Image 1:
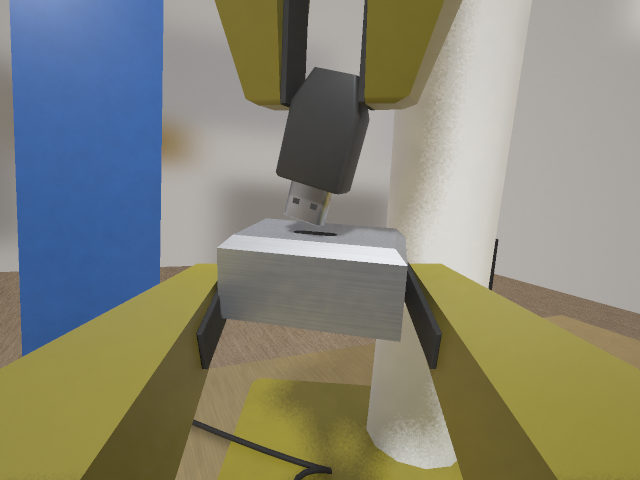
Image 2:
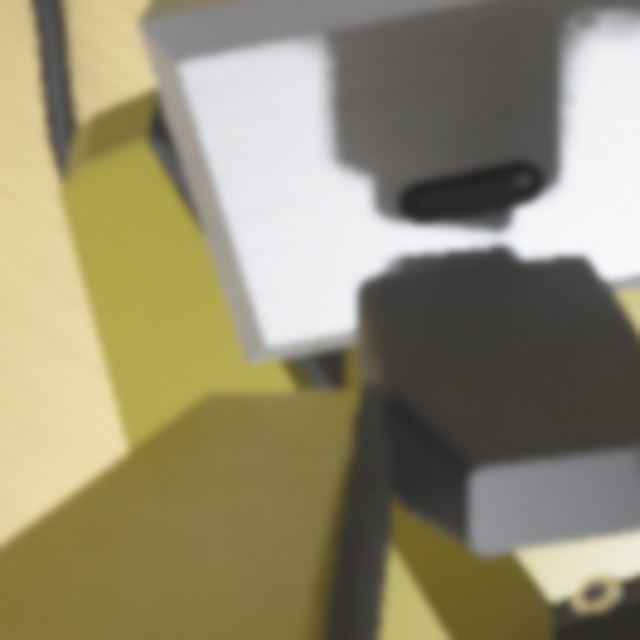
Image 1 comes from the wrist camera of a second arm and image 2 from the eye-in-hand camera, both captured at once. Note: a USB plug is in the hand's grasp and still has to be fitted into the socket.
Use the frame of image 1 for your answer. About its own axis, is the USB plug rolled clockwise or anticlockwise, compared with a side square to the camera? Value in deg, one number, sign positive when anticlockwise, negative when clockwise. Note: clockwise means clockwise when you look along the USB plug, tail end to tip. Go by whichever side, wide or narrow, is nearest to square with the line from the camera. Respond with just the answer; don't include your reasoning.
-23

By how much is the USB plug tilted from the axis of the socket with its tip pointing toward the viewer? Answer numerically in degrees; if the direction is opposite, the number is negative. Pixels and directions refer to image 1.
-3

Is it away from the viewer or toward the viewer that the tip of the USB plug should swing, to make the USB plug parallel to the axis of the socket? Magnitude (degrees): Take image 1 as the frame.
toward, 3°

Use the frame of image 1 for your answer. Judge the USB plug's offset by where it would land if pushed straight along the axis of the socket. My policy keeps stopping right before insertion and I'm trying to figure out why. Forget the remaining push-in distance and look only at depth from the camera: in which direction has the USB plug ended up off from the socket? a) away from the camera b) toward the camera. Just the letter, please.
b

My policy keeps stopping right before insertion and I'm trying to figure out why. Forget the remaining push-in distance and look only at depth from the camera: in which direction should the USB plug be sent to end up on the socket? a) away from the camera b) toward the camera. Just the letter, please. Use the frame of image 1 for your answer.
a

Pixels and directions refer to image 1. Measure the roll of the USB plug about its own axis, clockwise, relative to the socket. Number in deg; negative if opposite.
11

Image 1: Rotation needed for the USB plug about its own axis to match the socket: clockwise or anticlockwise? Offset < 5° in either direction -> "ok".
anticlockwise

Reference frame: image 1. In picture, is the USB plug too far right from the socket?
No

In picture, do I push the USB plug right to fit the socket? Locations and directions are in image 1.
Yes
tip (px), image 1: x=303, y=220
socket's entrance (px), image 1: x=315, y=233
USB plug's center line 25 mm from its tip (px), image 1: x=337, y=82
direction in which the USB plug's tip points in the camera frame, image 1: [-0.24, 0.93, 0.26]
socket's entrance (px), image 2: x=471, y=194
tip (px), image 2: x=451, y=266
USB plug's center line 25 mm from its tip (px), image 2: x=555, y=486
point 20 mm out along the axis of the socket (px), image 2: x=466, y=365
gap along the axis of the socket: 3 mm
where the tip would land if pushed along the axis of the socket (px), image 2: x=453, y=243
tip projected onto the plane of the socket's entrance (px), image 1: x=303, y=235

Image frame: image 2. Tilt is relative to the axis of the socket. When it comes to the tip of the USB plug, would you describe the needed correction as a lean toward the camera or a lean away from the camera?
Toward

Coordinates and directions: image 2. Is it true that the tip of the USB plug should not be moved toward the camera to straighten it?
No
